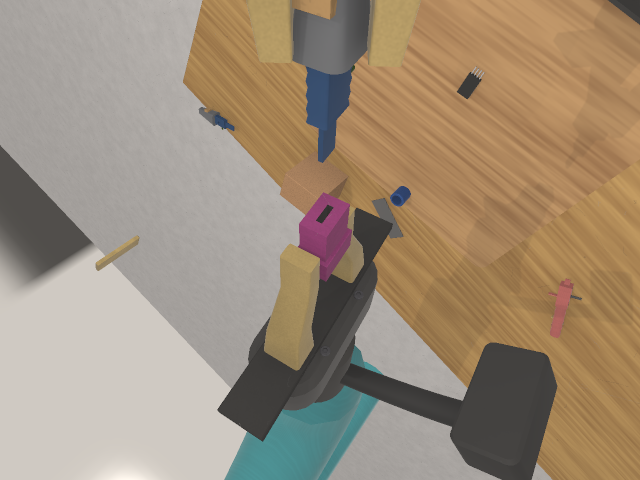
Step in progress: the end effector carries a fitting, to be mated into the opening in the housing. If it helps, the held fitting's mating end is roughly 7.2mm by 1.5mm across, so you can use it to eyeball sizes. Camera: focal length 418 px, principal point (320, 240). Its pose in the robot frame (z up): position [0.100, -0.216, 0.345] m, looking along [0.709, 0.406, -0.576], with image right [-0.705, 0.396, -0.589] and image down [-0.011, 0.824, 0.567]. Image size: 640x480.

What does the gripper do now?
It's lined up and straight, so push it straight in.

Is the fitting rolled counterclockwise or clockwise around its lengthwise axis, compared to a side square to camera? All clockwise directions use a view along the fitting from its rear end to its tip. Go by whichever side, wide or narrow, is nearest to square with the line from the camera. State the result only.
clockwise

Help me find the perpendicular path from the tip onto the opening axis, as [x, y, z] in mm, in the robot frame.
[0.0, -0.1, -0.5]

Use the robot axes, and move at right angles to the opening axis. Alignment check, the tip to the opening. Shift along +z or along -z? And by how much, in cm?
-z, 0.05 cm

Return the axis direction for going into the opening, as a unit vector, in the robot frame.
[0.59, 0.80, -0.14]

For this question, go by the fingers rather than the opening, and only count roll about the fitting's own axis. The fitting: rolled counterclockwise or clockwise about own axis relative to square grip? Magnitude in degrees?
clockwise, 28.2 degrees

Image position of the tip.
(326, 154)

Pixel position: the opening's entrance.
(324, 213)

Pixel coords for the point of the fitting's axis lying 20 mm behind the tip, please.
(328, 95)

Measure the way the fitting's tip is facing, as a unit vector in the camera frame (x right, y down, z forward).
[-0.02, 0.57, 0.82]

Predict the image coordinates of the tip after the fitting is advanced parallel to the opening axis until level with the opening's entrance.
(324, 214)
